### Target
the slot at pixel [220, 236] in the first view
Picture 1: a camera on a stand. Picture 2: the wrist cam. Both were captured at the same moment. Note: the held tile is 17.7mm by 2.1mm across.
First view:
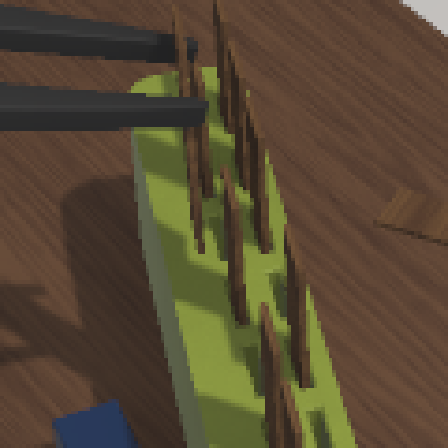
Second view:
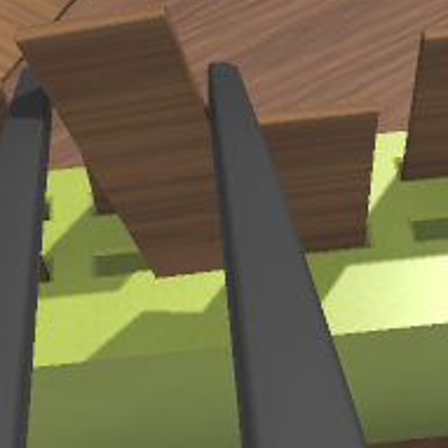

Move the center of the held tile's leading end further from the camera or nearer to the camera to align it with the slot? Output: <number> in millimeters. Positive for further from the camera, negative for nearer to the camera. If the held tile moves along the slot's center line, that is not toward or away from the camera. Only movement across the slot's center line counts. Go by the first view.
11
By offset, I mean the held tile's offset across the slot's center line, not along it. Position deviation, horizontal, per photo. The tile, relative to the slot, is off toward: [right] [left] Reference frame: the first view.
Left
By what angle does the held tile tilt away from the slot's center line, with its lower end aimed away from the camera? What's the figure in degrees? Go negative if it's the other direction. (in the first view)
-9
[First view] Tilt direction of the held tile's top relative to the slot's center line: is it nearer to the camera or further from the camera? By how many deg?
Further, 9 deg
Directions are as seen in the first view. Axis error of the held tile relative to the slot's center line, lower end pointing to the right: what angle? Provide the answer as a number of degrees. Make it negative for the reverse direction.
1
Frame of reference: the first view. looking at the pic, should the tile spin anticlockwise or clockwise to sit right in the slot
anticlockwise
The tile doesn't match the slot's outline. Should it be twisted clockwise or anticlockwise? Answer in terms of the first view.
anticlockwise
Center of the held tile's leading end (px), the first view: (198, 236)
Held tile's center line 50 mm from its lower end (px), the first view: (182, 73)
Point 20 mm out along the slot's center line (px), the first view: (216, 180)
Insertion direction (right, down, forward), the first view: [-0.04, 0.82, 0.56]
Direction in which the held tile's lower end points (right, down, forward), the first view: [0.00, 0.90, 0.43]
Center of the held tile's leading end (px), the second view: (210, 265)
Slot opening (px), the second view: (151, 257)
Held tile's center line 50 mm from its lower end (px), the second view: (125, 94)
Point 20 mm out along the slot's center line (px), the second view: (139, 199)
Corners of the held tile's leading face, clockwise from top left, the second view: (156, 267), (266, 252), (267, 264), (156, 279)
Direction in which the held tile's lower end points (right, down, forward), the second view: [0.26, 0.63, 0.73]
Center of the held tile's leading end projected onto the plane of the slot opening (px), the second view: (214, 292)
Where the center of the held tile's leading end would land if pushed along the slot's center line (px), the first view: (200, 263)
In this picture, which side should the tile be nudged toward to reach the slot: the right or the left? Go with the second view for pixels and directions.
It should be nudged toward the left.
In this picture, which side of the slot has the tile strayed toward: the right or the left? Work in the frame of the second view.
It has strayed toward the right.
